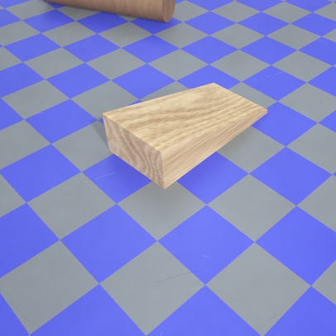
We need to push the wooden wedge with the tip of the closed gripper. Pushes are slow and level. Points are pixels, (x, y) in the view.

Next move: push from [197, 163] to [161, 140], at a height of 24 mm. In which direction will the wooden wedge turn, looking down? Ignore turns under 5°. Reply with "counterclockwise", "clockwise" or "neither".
clockwise
